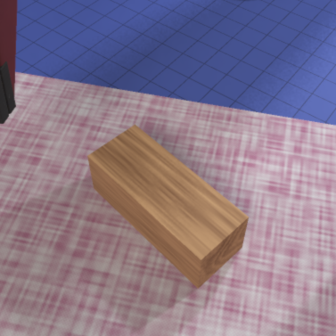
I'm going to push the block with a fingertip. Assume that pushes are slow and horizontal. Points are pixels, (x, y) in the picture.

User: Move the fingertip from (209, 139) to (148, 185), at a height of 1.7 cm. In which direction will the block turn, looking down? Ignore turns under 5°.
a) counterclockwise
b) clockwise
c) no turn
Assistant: a
